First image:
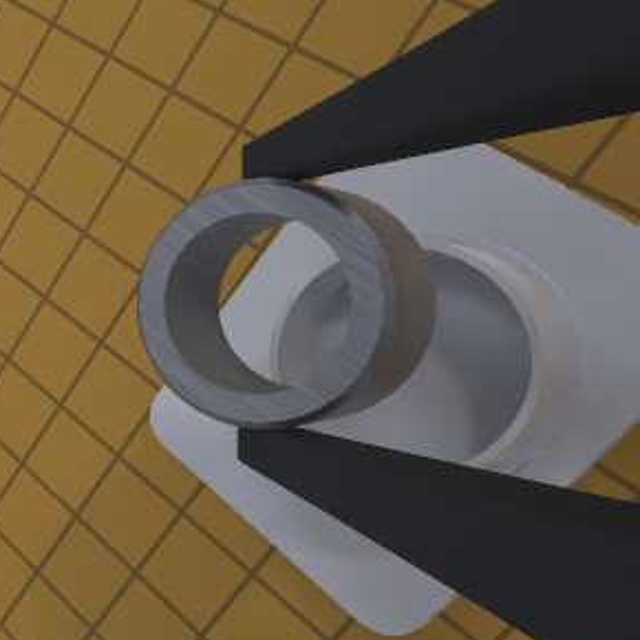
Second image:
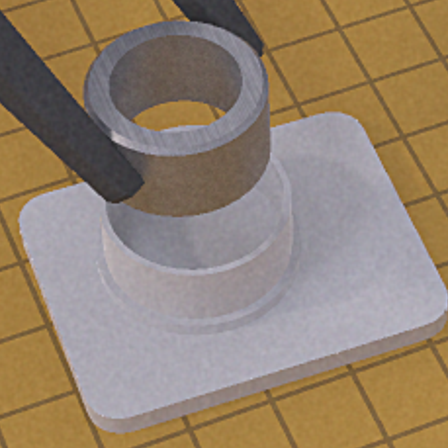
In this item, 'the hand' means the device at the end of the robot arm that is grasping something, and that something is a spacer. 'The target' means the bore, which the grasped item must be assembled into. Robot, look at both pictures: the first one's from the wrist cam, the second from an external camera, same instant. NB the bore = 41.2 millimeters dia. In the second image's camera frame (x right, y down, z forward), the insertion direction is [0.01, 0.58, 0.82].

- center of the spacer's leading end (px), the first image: (302, 304)
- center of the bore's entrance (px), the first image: (394, 359)
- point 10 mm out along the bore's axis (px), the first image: (374, 360)
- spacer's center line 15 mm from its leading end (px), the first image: (265, 303)
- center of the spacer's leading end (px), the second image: (181, 148)
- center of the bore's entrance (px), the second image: (195, 198)
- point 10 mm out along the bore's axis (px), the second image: (192, 170)
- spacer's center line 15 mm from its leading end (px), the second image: (177, 100)
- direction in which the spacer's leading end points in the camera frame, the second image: [0.02, 0.60, 0.80]
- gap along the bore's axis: 30 mm
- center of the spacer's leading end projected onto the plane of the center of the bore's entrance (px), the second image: (187, 233)
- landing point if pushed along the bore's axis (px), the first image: (368, 308)
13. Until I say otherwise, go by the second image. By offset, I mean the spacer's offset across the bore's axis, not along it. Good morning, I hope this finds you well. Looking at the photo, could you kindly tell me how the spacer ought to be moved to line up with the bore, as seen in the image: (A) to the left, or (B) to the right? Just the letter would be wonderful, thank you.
B
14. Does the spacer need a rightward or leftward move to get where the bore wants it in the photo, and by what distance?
Rightward, 2 mm
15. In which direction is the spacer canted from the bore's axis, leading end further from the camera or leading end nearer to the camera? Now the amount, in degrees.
nearer, 2°
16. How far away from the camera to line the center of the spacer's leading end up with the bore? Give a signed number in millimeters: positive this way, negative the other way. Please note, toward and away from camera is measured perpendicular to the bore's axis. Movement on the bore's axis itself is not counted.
10
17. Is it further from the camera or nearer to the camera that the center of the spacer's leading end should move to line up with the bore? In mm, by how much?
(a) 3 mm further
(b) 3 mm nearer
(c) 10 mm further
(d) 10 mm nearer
c
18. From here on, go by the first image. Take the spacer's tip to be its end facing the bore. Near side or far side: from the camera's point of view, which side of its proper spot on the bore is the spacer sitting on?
Far side
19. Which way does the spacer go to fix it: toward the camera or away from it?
Toward the camera, 4 mm.
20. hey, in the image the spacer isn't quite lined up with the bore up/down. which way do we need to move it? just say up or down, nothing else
down
